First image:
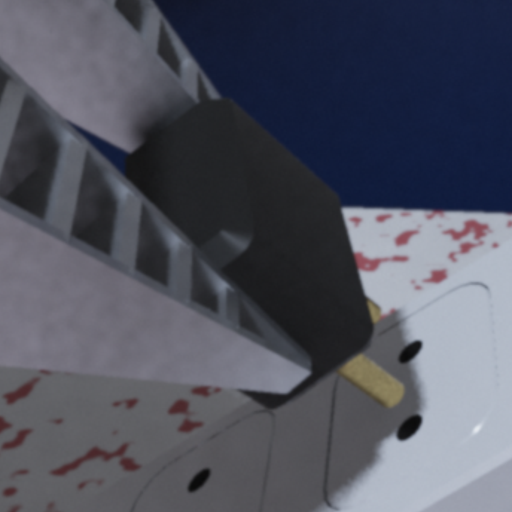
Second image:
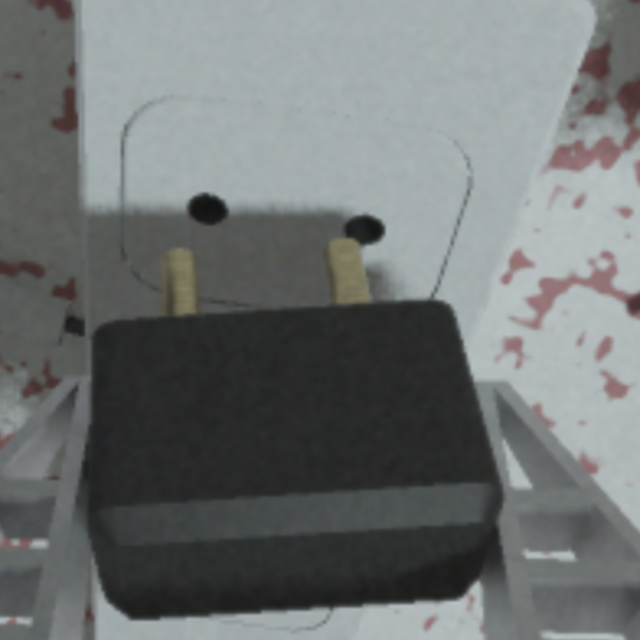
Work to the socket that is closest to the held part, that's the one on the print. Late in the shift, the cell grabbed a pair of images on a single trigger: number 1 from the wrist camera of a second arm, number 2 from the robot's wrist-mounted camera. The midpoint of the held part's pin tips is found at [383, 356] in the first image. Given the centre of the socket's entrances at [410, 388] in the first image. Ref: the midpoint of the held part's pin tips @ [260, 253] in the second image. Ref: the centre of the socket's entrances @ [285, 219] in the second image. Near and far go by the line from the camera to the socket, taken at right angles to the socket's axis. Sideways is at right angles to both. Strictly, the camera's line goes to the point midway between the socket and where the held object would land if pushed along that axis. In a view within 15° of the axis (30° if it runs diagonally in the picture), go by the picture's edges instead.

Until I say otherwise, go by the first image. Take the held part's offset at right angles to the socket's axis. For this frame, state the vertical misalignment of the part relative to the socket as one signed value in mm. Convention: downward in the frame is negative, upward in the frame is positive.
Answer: +0.8 mm
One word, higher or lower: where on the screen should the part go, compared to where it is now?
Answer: lower
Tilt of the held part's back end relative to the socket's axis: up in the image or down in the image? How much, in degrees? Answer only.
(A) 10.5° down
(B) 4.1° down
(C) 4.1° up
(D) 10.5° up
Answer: B
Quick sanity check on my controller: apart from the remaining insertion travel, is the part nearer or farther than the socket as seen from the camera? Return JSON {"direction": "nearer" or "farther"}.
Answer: {"direction": "farther"}
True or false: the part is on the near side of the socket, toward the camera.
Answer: False
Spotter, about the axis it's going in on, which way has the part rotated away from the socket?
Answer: Counterclockwise
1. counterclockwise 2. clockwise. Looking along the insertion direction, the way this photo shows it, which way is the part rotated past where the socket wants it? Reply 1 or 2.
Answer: 1
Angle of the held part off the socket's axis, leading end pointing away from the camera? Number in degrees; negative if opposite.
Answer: 9.0
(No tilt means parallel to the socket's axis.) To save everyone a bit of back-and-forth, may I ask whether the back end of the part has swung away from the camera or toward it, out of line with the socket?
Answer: Toward
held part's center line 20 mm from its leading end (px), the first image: [291, 285]
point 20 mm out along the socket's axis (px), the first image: [321, 306]
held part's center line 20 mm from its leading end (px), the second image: [275, 387]
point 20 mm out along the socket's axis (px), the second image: [271, 343]
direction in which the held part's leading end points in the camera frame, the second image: [-0.04, -0.75, 0.66]
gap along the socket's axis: 6.0 mm
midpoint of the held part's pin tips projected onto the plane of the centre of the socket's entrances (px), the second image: [264, 219]
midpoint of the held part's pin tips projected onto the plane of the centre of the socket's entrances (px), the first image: [408, 379]
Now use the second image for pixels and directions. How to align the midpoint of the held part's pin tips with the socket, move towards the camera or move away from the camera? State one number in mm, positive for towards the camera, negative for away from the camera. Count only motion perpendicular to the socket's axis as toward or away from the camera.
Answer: 0.3
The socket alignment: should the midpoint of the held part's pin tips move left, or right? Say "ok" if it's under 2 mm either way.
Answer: right
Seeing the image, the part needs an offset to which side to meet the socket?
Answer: The right
